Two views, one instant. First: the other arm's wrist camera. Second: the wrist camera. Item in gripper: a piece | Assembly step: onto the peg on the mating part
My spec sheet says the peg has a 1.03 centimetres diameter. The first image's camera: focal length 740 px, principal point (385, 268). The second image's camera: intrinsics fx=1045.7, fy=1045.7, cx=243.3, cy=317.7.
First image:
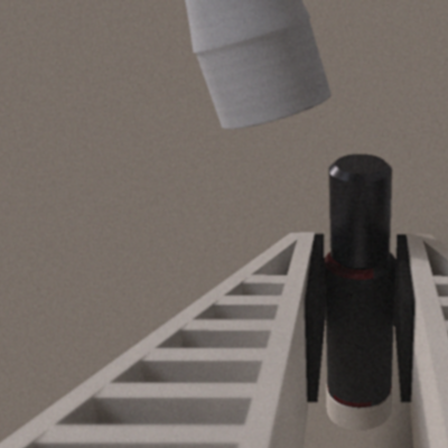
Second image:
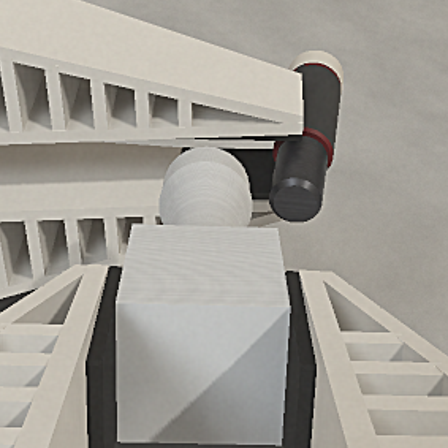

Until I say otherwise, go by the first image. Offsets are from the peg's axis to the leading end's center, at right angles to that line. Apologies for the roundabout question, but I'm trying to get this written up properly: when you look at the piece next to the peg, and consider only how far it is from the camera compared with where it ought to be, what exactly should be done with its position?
Move it farther from the camera
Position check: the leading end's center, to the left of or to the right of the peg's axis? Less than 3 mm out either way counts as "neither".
Left
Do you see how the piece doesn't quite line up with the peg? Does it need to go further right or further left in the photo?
It needs to go further right.
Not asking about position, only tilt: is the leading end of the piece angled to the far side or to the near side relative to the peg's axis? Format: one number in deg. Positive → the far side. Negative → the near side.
-9.6
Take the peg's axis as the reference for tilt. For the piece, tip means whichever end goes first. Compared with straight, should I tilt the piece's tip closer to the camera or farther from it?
Farther from the camera.
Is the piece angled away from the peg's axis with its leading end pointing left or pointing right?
Right
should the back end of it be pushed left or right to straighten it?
right
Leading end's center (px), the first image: (277, 111)
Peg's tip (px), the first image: (360, 163)
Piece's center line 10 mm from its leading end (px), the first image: (252, 36)
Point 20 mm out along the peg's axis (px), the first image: (361, 36)
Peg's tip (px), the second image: (294, 203)
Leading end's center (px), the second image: (206, 188)
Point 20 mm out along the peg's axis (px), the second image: (284, 267)
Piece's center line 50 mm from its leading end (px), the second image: (203, 303)
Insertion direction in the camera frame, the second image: [0.13, -0.65, 0.75]
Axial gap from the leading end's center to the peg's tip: 0.0136 m
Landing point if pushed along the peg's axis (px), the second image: (217, 147)
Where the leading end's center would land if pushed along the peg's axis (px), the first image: (282, 203)
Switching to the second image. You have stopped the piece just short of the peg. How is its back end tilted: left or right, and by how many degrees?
Right, 5.6°
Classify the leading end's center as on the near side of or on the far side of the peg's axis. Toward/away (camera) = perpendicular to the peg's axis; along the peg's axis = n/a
Near side
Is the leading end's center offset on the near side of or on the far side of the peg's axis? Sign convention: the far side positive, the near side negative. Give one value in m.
-0.0085
